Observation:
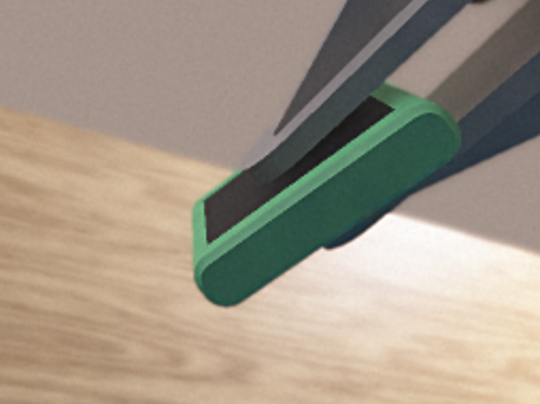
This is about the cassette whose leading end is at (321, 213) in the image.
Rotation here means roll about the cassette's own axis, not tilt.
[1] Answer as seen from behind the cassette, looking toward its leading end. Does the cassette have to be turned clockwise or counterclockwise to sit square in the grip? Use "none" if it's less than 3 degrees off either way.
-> Clockwise
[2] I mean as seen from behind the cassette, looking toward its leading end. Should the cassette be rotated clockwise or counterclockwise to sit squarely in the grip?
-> Clockwise
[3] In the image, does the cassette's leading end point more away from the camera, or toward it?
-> Toward
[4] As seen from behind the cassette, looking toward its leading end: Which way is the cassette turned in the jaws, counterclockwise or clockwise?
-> Counterclockwise
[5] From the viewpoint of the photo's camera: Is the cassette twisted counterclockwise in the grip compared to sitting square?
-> No
